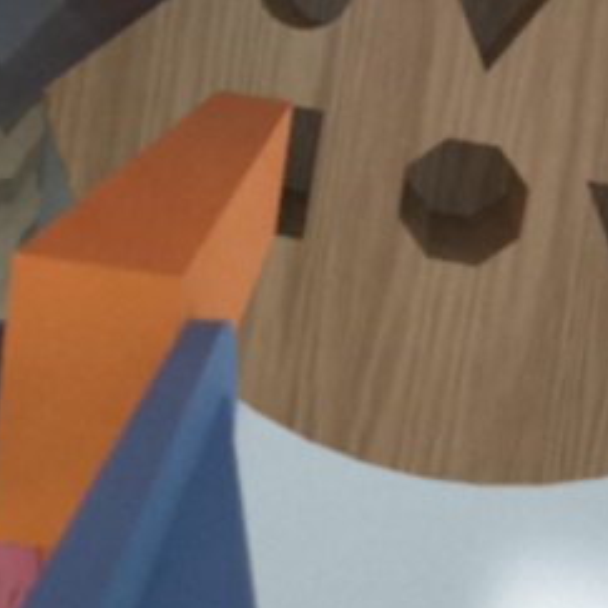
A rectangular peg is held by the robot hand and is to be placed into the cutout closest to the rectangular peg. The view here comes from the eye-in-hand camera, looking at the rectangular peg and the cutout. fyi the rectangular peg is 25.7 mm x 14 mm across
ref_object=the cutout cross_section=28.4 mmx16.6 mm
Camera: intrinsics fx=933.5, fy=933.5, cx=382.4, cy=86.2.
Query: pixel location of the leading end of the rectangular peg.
[246, 162]

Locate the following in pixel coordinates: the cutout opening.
[275, 169]

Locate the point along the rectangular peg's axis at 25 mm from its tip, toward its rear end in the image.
[224, 195]

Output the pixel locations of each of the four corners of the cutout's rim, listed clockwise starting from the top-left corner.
[246, 96], [324, 110], [303, 240], [227, 226]

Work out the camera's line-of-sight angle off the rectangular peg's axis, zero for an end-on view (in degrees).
15

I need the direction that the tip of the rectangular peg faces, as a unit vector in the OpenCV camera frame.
[0.00, -0.14, 0.99]

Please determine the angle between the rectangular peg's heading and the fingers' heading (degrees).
0

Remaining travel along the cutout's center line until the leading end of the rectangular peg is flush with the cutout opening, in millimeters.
Can't tell exactly from nearly end-on: roughly 11 to 32 mm. A look from the side would help.

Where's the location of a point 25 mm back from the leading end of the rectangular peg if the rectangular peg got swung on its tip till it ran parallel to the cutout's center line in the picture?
[214, 189]

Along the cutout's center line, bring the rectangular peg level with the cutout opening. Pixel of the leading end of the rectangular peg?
[268, 143]

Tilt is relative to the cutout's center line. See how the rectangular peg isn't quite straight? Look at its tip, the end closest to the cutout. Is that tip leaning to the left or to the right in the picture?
Left

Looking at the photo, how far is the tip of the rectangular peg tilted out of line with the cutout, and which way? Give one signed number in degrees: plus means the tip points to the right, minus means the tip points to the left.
-4°

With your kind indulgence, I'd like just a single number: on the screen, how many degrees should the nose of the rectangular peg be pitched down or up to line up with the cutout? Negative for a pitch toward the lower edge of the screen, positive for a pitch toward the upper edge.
-2°

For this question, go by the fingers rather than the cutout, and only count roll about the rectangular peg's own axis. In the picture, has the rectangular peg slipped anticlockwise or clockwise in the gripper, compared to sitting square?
clockwise

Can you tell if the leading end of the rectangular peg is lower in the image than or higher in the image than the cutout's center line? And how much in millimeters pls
5 mm higher

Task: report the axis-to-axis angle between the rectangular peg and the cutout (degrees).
4

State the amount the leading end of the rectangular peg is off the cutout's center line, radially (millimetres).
6
